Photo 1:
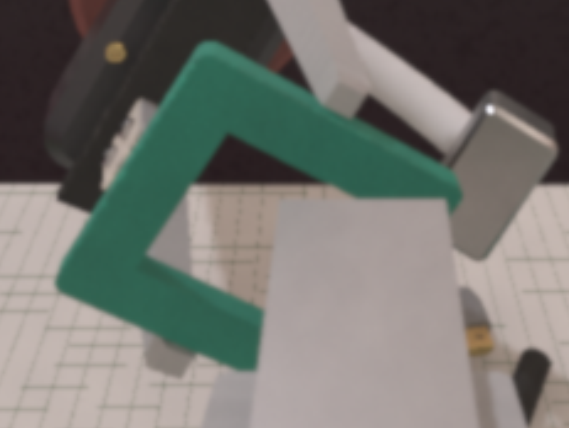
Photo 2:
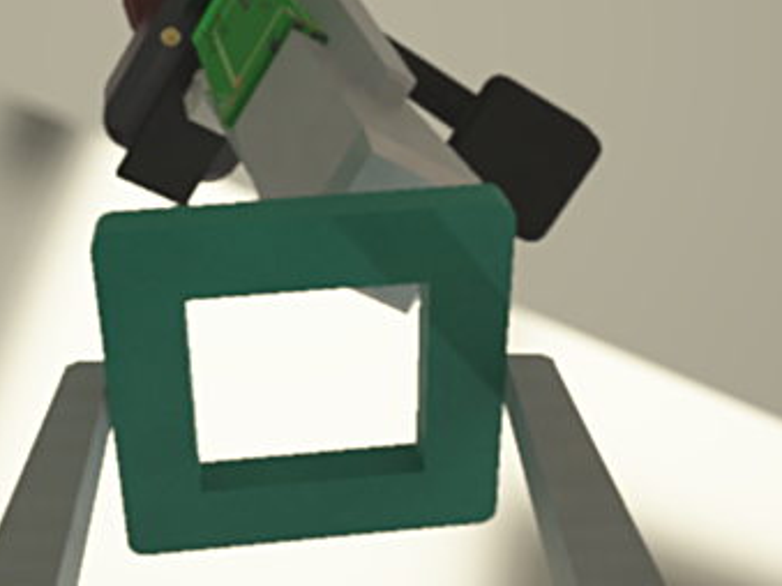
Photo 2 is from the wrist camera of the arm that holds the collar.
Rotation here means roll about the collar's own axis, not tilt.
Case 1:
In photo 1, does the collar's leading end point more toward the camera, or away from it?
toward
